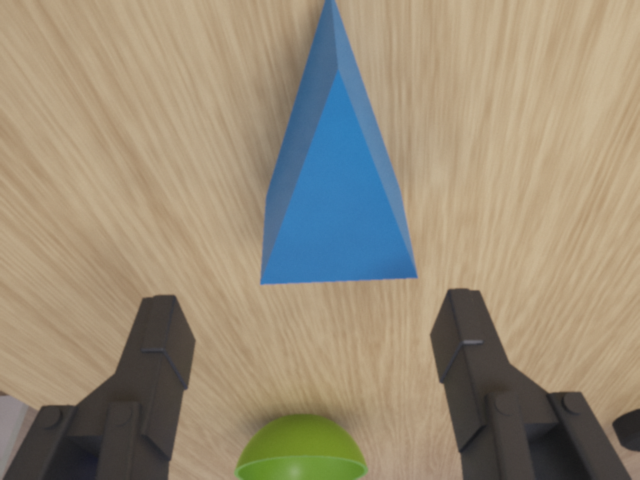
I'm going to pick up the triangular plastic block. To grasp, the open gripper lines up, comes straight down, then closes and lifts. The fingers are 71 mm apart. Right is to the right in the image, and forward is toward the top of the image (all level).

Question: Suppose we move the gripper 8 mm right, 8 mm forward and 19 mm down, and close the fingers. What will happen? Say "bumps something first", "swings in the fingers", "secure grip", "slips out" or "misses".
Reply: misses

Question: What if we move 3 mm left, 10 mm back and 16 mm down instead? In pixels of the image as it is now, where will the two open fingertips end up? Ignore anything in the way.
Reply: (194, 291) and (413, 286)

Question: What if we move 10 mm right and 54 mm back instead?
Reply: (246, 390) and (434, 385)
